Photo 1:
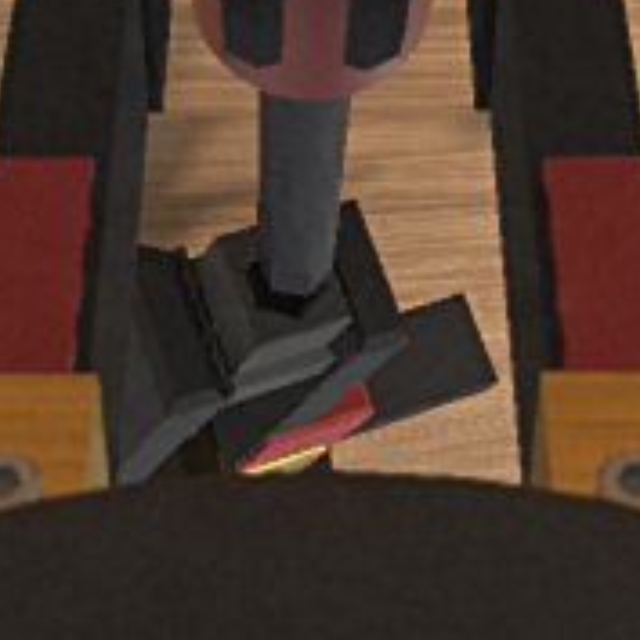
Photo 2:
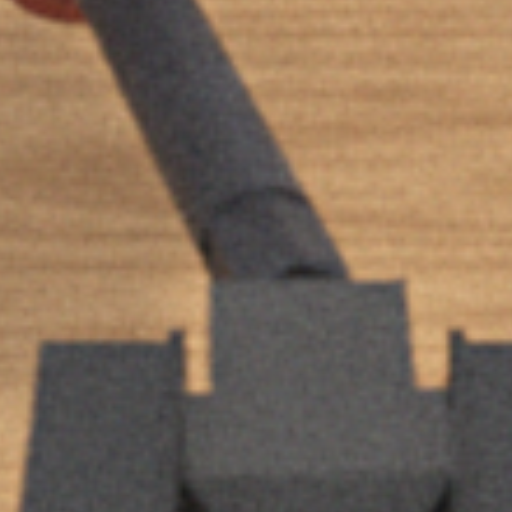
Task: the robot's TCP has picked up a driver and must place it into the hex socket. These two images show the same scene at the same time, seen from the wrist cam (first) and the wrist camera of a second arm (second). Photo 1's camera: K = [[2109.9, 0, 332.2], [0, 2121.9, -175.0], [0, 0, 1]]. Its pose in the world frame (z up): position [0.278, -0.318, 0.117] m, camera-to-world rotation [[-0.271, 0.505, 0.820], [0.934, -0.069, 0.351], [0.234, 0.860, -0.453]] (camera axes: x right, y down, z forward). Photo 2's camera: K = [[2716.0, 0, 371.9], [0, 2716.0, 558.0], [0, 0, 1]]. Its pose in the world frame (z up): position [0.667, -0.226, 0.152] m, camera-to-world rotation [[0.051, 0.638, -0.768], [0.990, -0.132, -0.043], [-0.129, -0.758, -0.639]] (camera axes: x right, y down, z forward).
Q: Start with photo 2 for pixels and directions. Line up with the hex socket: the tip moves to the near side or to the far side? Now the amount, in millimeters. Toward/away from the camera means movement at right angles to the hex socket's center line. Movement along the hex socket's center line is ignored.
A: far side, 0.1 mm
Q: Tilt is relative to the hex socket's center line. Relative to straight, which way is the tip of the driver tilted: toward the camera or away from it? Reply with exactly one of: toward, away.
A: toward
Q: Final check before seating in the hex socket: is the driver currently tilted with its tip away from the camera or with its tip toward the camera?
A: It is tilted with its tip 5° toward the camera.
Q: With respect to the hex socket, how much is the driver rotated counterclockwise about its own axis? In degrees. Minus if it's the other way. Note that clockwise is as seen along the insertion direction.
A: 0
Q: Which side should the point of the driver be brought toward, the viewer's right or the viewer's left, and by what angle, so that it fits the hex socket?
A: The viewer's left, 13°
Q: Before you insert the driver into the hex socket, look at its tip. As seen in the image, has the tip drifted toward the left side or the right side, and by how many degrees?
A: The right side, 13 degrees
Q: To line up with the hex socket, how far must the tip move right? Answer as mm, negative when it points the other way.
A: 0.3
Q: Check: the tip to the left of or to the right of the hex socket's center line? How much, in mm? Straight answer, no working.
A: left, 0.3 mm
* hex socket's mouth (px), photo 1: (284, 276)
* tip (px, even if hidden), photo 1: (294, 262)
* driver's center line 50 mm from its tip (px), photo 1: (305, 94)
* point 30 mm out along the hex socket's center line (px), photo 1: (354, 194)
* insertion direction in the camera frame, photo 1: [-0.28, 0.48, 0.83]
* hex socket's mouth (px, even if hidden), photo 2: (306, 365)
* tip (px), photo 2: (298, 312)
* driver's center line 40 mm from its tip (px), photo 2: (172, 69)
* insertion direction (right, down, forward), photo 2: [0.05, 0.66, -0.75]
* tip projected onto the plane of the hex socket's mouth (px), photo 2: (301, 364)
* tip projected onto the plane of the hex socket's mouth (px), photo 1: (282, 277)
